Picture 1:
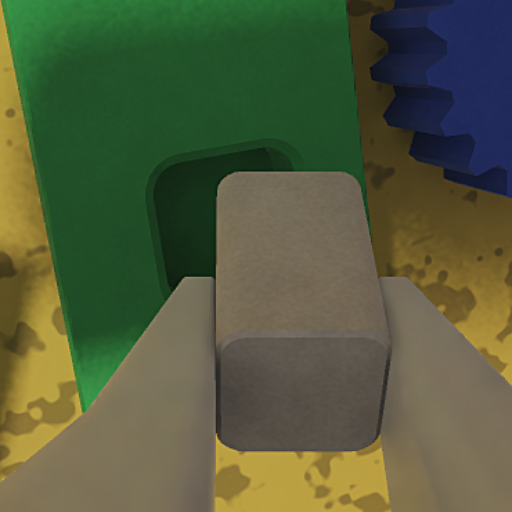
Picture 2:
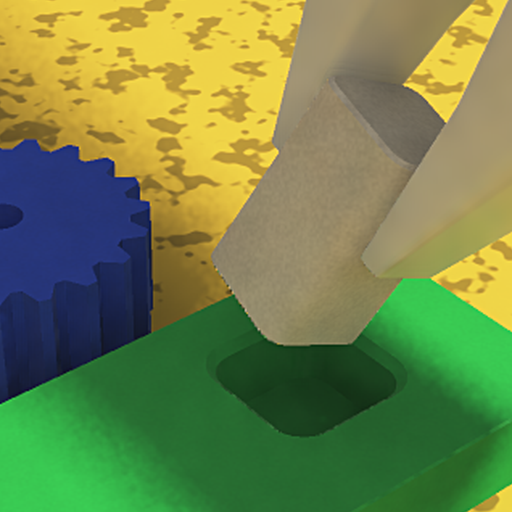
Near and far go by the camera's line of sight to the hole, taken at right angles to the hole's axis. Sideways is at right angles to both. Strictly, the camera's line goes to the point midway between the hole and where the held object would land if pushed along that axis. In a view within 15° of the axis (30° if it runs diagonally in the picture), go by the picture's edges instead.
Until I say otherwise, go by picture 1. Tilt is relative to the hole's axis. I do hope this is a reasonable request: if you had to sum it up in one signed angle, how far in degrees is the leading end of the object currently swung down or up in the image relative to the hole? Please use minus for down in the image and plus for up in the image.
+29°

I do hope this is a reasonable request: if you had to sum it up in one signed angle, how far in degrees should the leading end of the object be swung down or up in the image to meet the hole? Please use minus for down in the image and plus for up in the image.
-29°

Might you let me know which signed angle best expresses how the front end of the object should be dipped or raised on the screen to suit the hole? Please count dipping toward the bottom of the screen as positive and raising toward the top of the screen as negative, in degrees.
+29°

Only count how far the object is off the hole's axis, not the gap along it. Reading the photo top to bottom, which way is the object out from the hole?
Toward the top

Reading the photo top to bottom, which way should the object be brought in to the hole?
Toward the bottom

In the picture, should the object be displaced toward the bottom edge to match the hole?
Yes

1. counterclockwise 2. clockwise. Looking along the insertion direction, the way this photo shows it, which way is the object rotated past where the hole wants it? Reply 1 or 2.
2

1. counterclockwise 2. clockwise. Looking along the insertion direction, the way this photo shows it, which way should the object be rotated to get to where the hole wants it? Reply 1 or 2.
1

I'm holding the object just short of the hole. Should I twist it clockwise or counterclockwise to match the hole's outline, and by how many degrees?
Counterclockwise, 5 degrees.

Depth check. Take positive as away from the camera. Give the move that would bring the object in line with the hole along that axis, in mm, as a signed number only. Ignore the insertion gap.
-3.7
